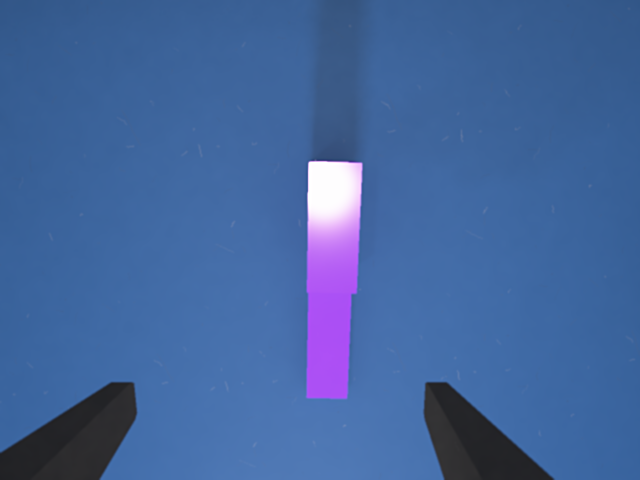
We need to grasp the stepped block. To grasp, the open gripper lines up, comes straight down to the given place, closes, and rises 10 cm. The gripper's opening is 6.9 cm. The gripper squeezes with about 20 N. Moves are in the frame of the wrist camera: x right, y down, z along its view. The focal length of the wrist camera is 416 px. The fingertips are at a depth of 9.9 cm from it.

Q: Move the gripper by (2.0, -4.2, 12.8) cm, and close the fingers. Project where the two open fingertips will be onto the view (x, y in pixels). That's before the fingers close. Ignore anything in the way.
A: (275, 232) and (401, 232)

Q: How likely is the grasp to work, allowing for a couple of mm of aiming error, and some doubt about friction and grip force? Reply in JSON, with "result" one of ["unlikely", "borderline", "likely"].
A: {"result": "likely"}

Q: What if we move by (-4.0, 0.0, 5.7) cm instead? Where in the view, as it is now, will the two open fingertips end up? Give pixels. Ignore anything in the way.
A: (95, 340) and (279, 340)

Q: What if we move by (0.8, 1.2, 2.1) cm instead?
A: (195, 412) and (433, 413)
